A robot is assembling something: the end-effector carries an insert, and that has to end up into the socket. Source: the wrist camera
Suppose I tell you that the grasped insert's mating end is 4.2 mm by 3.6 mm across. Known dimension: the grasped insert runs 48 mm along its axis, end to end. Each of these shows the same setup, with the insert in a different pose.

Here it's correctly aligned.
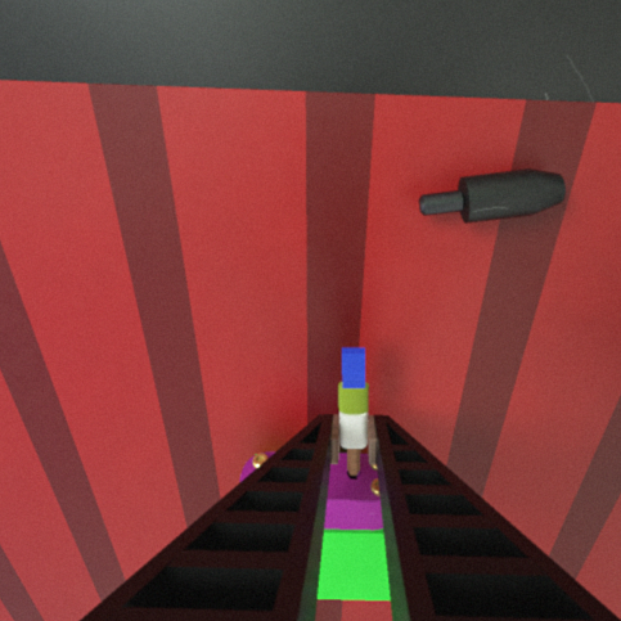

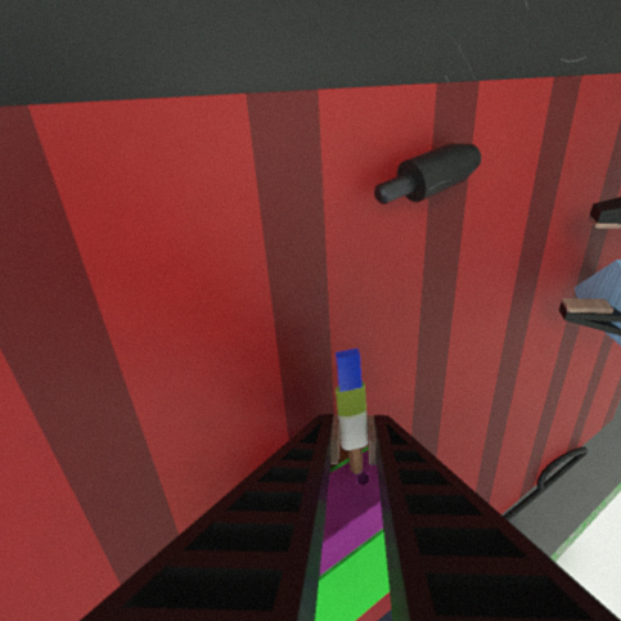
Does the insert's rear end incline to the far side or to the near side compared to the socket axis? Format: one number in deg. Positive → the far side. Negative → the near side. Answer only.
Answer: 0

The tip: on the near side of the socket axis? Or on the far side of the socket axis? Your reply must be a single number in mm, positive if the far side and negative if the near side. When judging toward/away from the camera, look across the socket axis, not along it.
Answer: 3.1
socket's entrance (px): (362, 478)

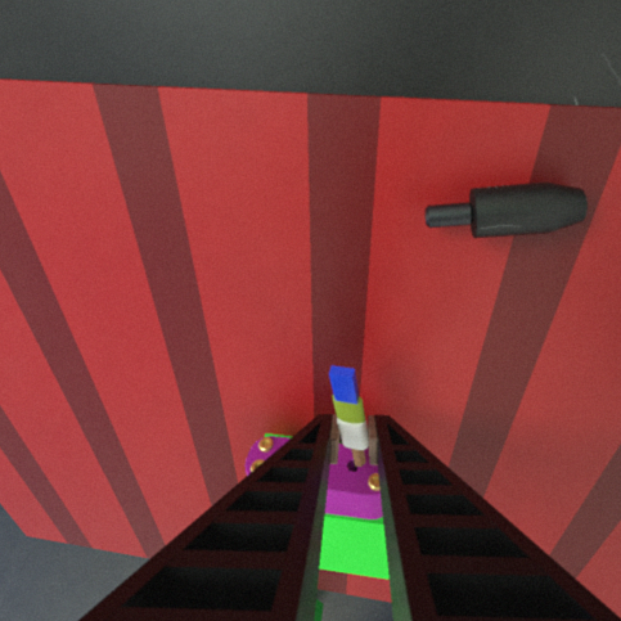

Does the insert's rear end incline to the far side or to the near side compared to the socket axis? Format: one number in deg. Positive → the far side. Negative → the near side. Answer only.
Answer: -6

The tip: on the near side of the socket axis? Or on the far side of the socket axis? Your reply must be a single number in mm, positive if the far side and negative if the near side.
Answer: -0.1
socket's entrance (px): (353, 465)
